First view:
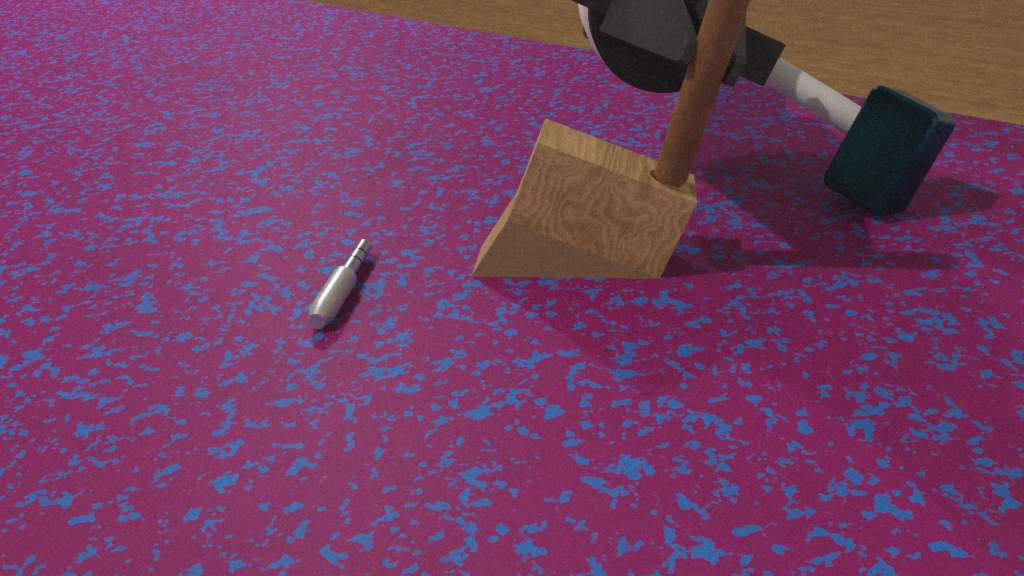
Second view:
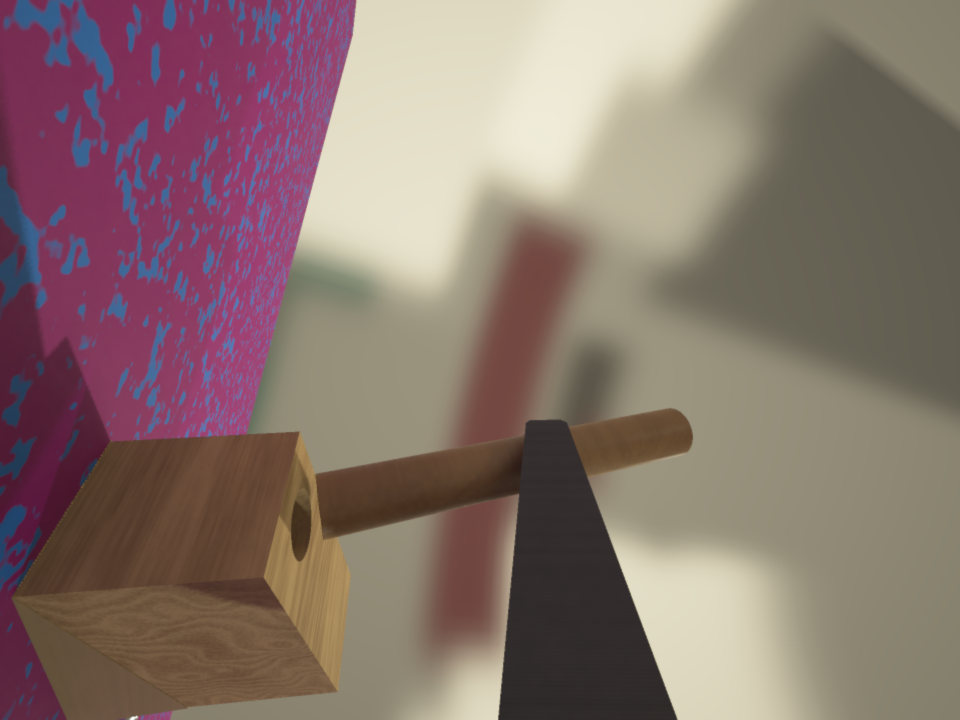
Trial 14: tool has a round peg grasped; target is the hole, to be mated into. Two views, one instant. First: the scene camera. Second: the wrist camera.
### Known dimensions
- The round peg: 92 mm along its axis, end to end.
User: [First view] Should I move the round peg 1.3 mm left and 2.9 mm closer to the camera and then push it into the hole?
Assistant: Not yet. That move goes the wrong way. Tilt the round peg's tail end 5.4° right and 16.3° farther from the camera, pivoting on its tip. Move the round peg 1.3 mm left and 2.9 mm farther from the camera. Then push it straight in.
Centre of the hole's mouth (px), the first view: (665, 178)
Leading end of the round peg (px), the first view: (670, 175)
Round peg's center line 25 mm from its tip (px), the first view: (688, 122)
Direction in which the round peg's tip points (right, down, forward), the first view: [-0.15, 0.70, 0.70]
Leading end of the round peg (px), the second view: (319, 506)
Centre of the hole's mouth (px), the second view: (302, 524)
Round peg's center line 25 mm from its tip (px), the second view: (438, 481)
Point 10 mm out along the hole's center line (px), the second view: (354, 520)
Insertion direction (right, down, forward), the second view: [-1.00, 0.04, -0.09]
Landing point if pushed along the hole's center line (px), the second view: (304, 507)
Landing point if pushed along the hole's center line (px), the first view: (667, 182)
